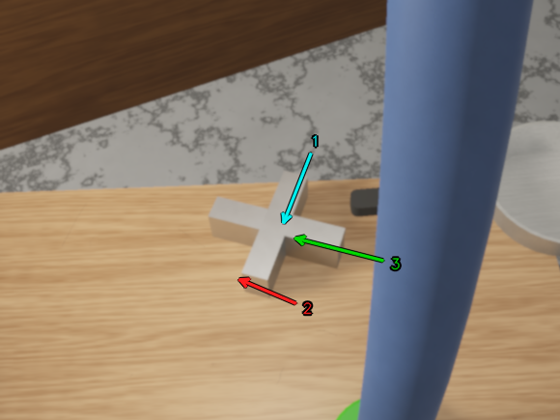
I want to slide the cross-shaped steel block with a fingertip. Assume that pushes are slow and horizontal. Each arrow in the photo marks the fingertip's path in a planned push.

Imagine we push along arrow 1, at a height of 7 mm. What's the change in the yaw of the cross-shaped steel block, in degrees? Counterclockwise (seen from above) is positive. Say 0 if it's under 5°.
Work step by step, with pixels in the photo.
The push goes from [310, 153] to [283, 222].
In the photo, it goes mostly down.
The center of mass is at [277, 232]. Projected to the push's height, it's at [277, 238].
The push's line passes through the center of mass.
Pushing down, through the center of mass, slides it with almost no turn.
Answer: 0
